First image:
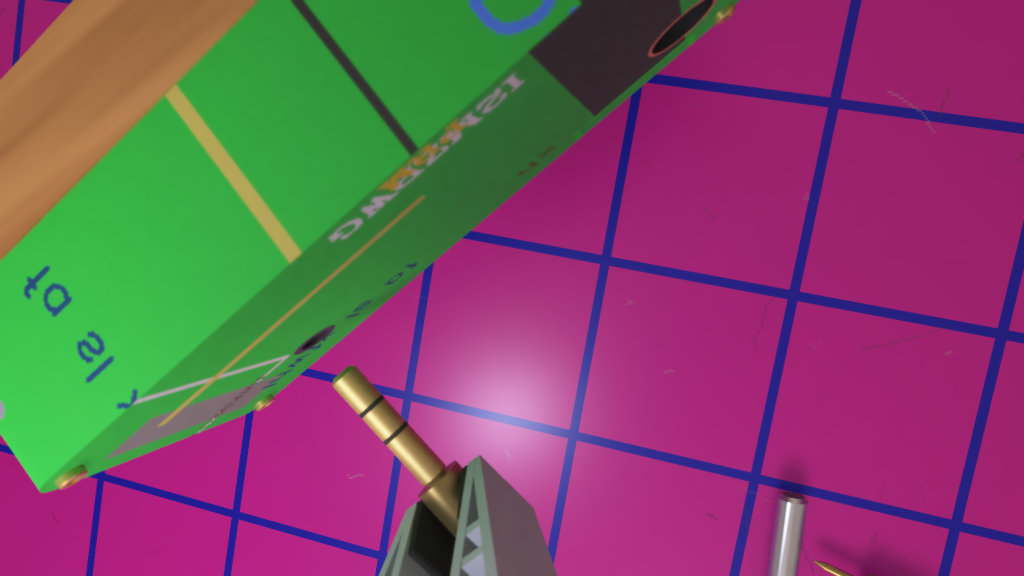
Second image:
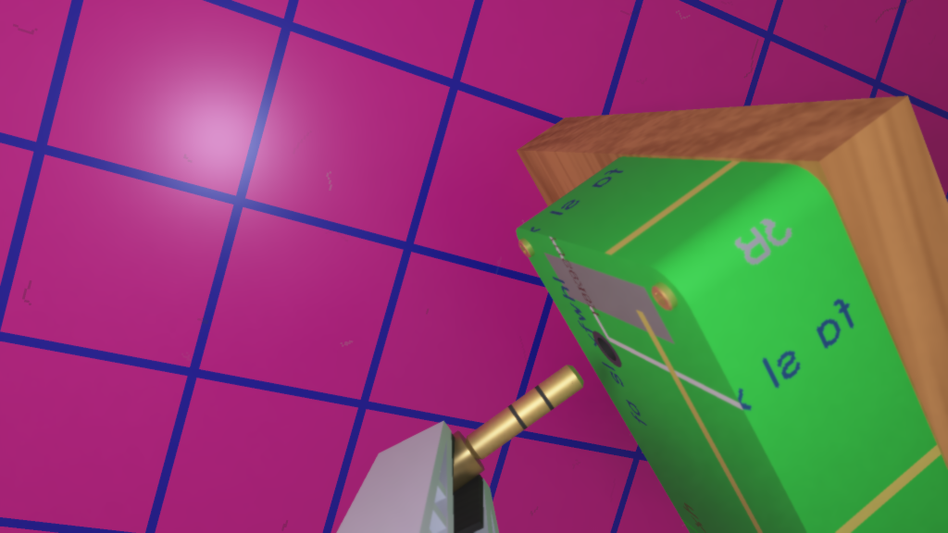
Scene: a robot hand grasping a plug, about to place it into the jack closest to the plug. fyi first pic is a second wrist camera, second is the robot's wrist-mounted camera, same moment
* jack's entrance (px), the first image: (314, 339)
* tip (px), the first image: (341, 372)
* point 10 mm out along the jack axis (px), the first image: (342, 377)
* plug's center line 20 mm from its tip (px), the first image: (405, 443)
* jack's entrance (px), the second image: (607, 349)
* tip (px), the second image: (578, 373)
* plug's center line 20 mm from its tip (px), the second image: (507, 424)
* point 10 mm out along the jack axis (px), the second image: (573, 374)
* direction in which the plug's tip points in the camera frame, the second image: [0.82, -0.58, 0.04]
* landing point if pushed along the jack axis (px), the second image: (608, 350)
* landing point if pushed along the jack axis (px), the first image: (316, 338)
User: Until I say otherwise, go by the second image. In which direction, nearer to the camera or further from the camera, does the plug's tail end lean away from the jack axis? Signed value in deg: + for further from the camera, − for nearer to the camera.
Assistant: 8
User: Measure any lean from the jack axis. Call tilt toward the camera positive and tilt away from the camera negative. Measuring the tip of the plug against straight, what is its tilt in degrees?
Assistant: +8°
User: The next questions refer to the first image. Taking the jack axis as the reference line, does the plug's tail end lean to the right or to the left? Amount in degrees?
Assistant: 6° right
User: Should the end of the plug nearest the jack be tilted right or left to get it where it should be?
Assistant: right
